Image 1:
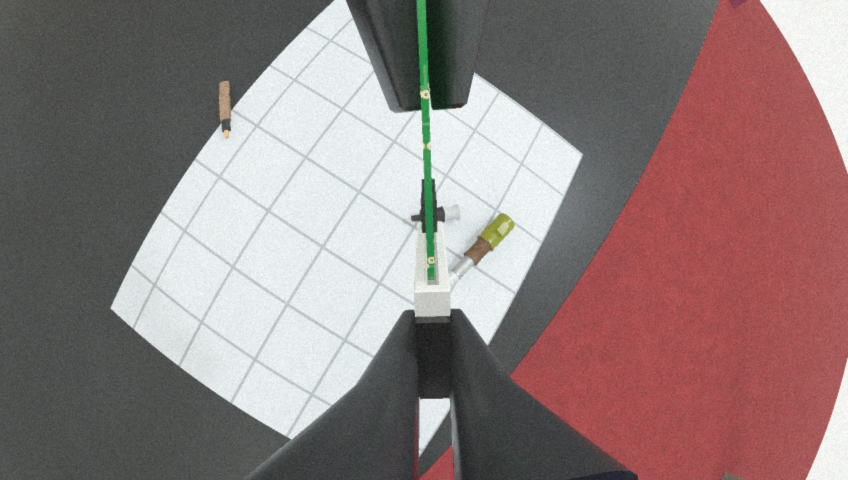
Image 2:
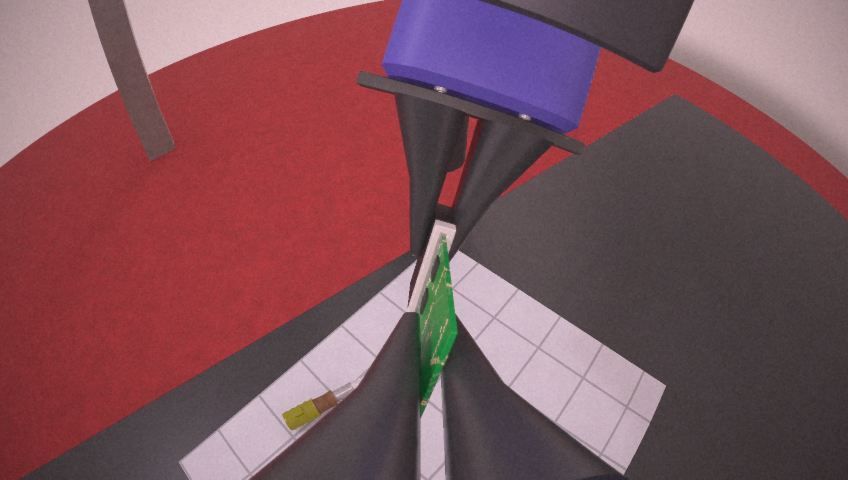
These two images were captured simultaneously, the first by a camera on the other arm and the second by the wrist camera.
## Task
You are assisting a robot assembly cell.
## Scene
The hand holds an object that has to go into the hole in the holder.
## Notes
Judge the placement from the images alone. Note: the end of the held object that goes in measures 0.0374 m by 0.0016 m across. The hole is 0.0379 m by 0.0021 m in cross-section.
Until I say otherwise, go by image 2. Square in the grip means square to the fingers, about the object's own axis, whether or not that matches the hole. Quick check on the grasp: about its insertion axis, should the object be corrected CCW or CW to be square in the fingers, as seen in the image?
CCW
